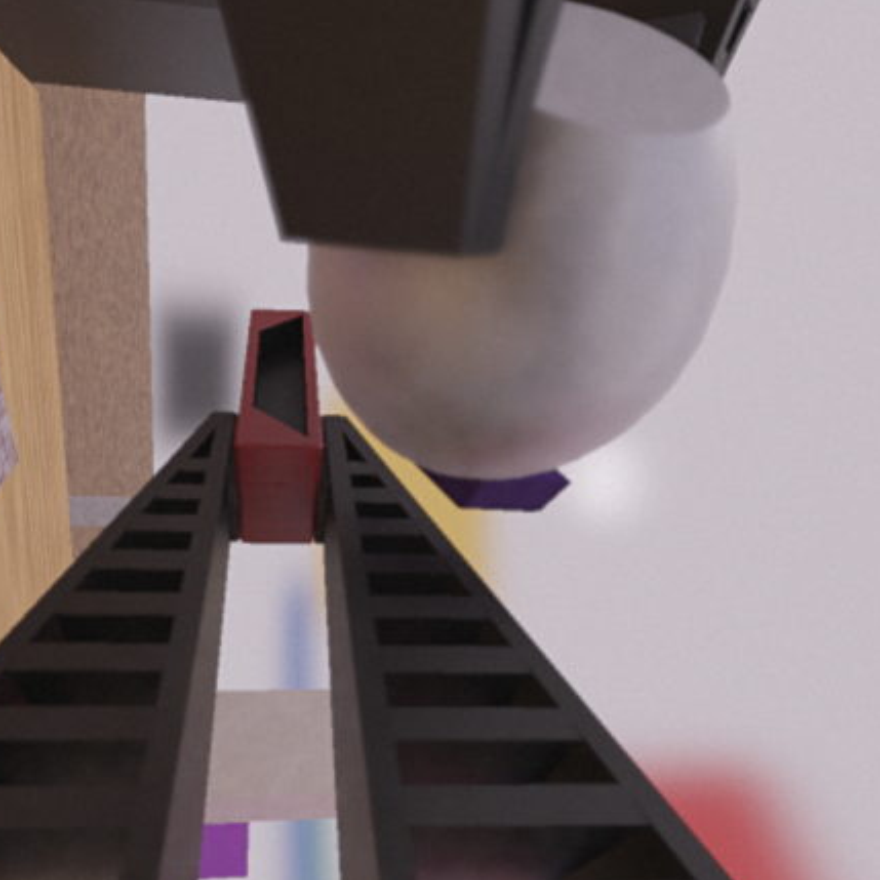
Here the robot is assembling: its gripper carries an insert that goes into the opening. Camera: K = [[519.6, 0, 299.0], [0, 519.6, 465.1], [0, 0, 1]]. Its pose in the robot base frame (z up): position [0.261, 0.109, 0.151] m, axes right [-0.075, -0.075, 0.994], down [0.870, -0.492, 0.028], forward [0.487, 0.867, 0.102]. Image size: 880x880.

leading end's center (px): (415, 435)
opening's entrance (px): (280, 365)
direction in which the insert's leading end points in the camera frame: [-0.05, 0.49, 0.87]
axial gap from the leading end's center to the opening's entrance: 0.0050 m
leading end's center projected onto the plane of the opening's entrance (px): (408, 461)
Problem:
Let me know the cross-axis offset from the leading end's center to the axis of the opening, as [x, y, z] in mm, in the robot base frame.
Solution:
[-5.3, 25.3, -18.3]
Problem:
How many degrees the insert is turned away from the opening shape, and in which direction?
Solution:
38.4° counterclockwise
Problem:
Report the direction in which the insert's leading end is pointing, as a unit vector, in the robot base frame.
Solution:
[0.85, 0.52, 0.06]
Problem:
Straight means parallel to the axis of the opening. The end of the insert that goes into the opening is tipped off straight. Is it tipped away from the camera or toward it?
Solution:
away
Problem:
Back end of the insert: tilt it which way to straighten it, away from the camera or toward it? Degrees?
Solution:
Away from the camera, 17.2°
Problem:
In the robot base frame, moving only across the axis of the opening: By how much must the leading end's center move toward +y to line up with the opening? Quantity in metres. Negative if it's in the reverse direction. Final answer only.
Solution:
0.0253
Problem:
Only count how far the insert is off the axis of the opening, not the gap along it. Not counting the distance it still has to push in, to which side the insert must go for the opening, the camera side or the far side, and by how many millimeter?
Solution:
To the far side, 22.2 mm.
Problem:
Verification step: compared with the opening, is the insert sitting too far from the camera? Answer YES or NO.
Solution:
NO
